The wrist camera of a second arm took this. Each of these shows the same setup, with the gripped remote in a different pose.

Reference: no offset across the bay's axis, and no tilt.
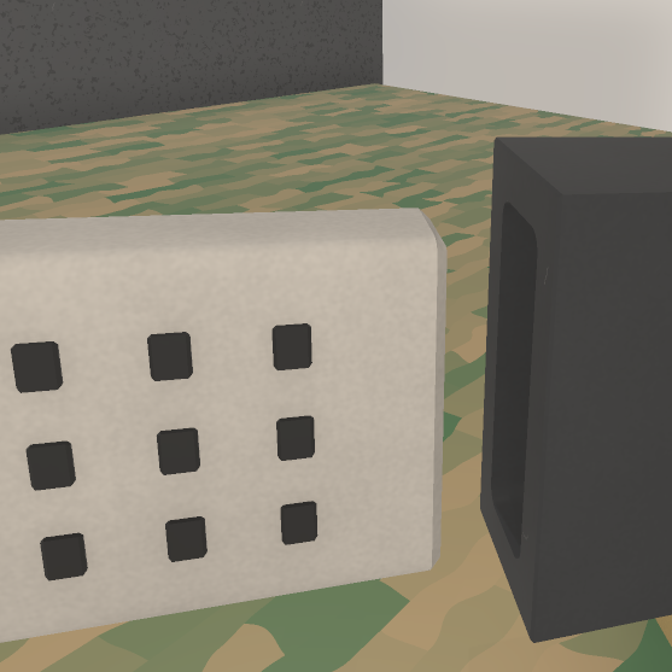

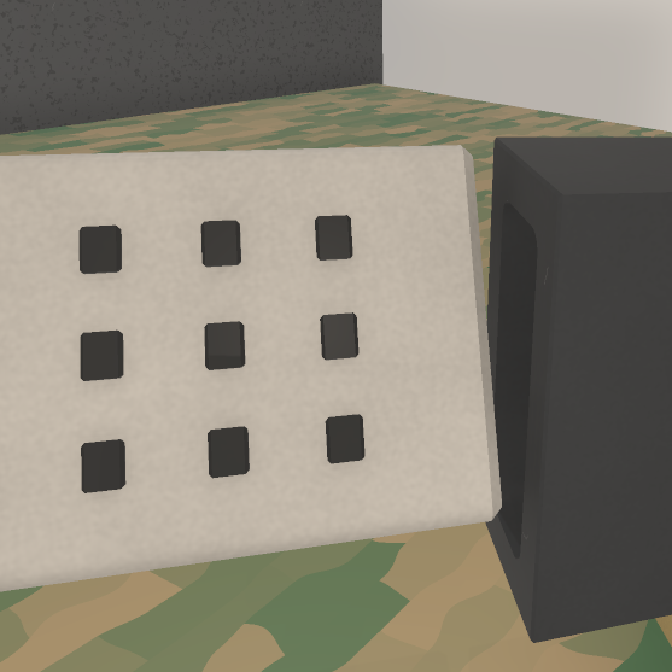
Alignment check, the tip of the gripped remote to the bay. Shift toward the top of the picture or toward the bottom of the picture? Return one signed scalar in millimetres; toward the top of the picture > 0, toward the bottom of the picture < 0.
-7

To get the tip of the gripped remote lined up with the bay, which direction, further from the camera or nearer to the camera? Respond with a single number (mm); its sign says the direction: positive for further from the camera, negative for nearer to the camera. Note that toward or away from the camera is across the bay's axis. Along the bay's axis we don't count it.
4

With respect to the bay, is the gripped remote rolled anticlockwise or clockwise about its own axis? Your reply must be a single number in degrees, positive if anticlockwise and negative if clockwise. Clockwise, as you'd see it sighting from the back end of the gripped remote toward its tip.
29

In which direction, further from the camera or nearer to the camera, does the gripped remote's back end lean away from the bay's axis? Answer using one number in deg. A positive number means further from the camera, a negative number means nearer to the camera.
4
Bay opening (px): [511, 382]
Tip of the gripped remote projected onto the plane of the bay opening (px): [514, 327]

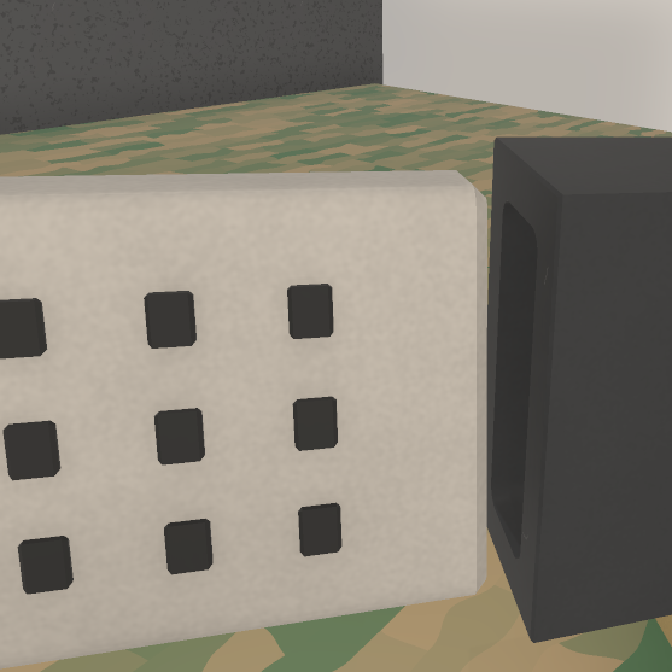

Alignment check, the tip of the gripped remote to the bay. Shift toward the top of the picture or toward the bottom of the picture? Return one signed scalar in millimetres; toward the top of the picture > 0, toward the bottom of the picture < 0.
-1

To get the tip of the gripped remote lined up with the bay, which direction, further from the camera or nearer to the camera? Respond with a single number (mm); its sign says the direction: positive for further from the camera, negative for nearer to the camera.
16

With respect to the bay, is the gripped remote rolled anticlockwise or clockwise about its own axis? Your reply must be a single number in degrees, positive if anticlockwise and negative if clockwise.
6

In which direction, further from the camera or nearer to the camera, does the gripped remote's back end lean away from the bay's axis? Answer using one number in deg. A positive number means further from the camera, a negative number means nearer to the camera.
3
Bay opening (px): [511, 382]
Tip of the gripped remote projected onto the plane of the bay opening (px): [546, 372]

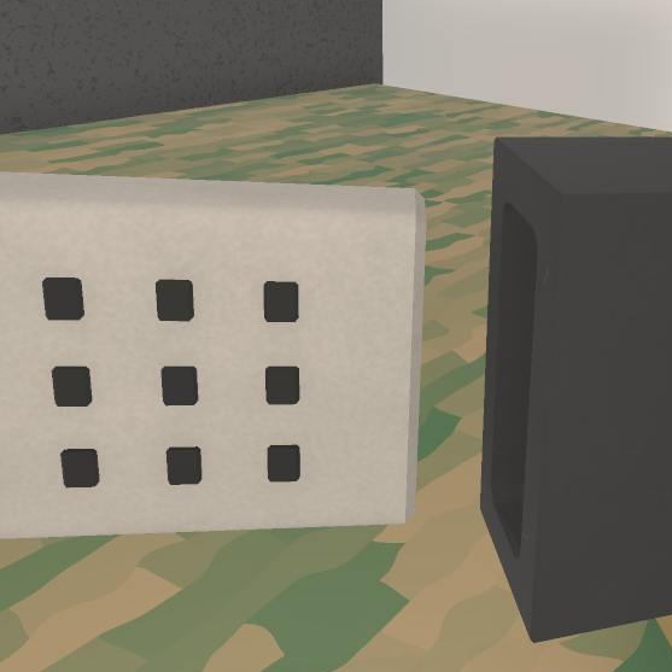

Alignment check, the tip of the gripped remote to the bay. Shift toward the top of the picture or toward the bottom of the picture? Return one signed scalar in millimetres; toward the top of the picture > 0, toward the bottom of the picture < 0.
-4

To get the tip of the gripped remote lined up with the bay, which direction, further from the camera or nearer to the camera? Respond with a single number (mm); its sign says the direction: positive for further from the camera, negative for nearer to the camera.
-9

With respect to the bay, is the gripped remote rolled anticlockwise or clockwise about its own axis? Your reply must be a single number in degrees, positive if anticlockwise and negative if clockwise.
0

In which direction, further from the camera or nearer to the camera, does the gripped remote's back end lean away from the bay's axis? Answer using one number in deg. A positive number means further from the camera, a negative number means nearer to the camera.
7
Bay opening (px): [511, 382]
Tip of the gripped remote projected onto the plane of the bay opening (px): [492, 351]

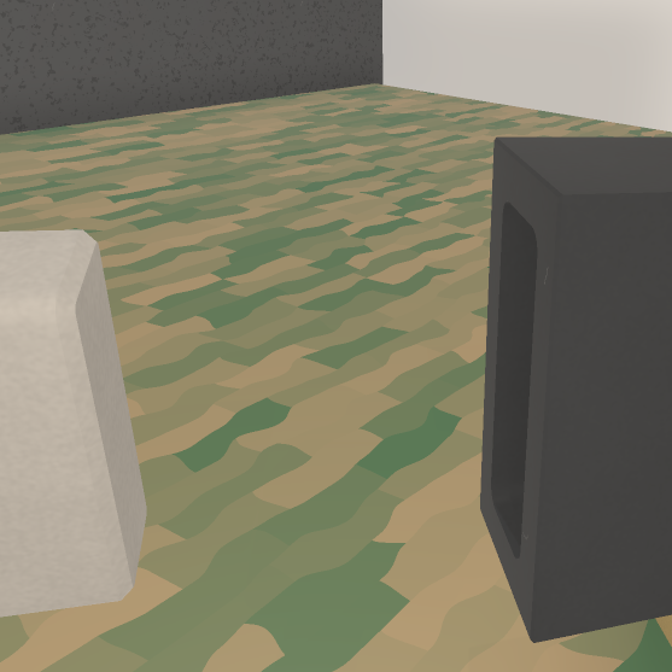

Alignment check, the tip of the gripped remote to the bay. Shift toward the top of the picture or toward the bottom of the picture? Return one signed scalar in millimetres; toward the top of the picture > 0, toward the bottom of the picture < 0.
0

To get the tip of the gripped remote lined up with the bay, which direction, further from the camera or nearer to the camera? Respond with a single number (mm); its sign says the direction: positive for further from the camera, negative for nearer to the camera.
0

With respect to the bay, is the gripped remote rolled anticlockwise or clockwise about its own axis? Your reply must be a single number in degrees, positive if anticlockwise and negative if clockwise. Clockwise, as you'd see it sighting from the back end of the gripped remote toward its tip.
-14

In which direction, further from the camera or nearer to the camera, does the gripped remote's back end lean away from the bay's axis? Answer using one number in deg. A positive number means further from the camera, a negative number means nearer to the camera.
2
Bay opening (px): [511, 382]
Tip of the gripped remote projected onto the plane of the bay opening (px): [511, 385]

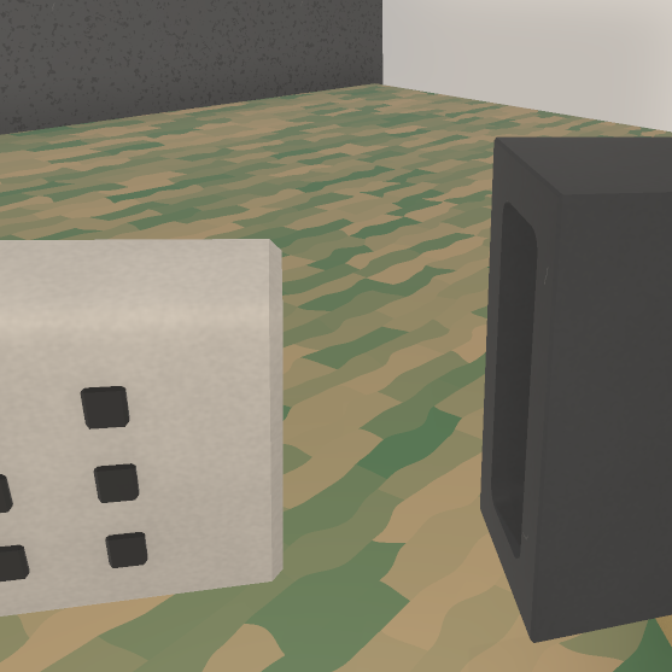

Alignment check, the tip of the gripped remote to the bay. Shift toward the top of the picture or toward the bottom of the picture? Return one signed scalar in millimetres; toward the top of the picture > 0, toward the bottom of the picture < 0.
2

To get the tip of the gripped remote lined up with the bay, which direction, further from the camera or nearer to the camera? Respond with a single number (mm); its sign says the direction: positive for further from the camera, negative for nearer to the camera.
-2

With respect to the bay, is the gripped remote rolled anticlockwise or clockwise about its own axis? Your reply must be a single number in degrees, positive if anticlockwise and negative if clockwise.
-15
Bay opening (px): [511, 382]
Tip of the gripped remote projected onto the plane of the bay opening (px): [508, 395]

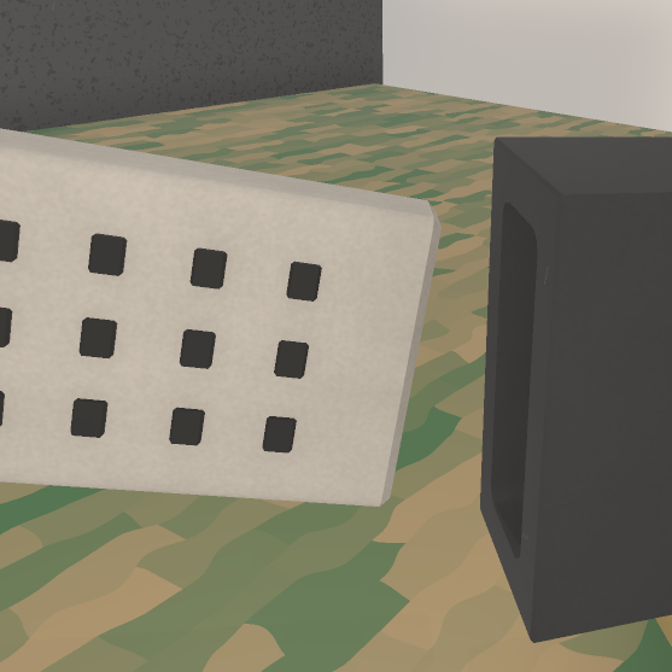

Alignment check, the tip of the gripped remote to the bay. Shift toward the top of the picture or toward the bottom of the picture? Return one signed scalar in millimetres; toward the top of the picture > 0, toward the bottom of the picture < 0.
-5

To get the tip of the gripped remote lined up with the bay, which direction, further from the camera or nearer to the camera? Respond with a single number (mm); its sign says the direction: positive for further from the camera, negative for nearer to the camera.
-21

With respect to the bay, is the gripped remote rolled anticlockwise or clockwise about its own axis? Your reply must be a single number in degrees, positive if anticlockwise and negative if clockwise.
4

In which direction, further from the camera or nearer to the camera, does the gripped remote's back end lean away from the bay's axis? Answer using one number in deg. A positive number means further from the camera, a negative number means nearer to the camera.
1
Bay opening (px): [511, 382]
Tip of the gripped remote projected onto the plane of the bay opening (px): [473, 347]

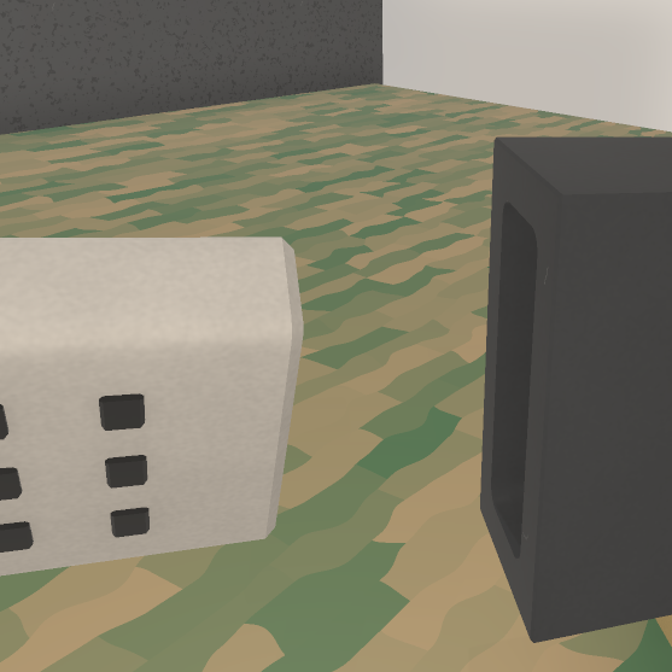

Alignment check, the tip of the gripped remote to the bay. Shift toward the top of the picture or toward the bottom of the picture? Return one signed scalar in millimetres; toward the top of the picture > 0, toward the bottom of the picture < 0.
-1

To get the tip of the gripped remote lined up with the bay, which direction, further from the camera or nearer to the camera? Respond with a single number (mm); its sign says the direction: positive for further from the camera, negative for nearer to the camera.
-4

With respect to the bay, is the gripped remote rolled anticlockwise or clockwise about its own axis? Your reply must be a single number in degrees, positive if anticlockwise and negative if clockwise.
-27

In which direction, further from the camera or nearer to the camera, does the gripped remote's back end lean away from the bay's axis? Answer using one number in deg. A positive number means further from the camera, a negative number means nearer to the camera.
-6
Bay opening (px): [511, 382]
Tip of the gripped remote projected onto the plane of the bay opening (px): [504, 378]
